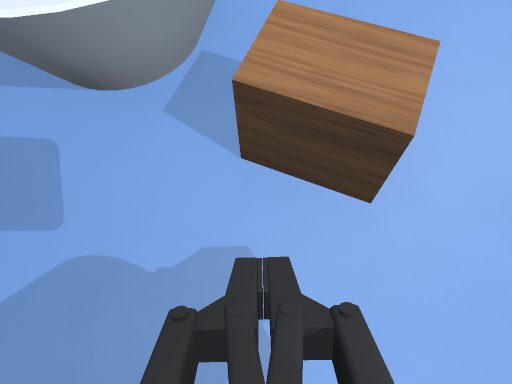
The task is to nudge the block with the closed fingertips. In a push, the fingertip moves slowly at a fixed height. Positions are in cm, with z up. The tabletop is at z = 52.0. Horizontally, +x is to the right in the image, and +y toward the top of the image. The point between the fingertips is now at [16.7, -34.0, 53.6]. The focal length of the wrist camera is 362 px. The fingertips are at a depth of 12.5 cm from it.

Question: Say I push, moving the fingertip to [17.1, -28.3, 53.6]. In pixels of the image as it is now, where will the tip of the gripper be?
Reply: [269, 133]

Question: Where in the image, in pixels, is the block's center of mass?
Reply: [327, 107]

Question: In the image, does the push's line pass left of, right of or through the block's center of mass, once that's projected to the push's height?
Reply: Left of it

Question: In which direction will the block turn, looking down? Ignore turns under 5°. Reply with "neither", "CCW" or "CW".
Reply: CW
